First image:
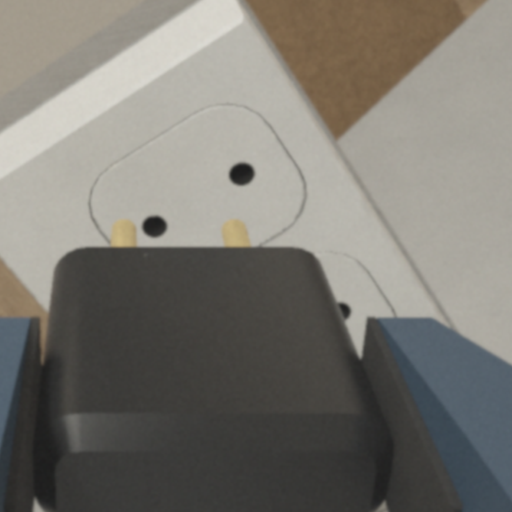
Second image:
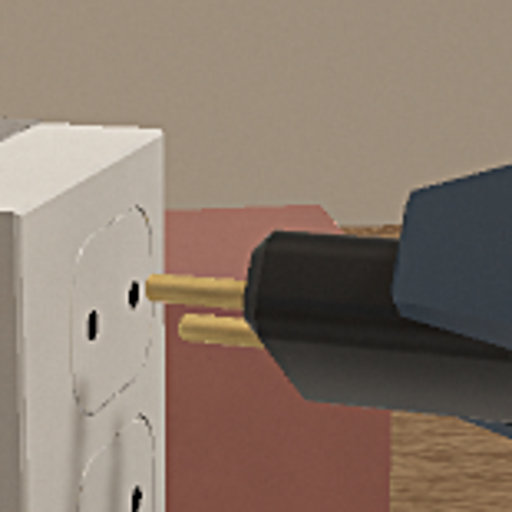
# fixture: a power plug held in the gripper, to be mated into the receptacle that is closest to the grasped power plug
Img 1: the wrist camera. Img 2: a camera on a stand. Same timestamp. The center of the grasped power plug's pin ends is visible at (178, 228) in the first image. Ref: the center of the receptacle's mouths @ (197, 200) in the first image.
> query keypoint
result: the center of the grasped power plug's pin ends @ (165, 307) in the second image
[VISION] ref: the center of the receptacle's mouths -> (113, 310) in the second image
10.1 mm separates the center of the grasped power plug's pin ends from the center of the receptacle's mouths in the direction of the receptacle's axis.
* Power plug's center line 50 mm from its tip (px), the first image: (206, 433)
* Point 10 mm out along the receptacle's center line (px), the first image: (202, 227)
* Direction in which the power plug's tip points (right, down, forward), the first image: [0.00, -0.40, 0.92]
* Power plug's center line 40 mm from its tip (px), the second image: (421, 330)
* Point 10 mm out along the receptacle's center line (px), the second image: (172, 315)
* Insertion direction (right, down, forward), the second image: [-0.89, -0.08, 0.46]
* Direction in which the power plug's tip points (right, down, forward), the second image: [-0.89, -0.08, 0.46]
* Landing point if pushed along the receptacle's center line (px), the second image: (105, 302)
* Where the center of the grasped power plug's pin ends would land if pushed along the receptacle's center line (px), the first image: (174, 201)
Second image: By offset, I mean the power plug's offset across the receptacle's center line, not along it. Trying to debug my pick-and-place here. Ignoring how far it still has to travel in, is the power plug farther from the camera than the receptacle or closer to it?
Closer
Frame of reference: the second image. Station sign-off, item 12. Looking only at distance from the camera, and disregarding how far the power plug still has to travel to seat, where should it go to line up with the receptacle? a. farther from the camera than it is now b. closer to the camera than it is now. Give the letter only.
a
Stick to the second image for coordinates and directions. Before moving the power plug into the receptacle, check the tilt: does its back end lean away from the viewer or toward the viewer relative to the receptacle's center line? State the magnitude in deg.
0 deg
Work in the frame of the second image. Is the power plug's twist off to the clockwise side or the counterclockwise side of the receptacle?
clockwise
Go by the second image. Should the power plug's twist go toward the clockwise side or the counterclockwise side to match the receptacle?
counterclockwise
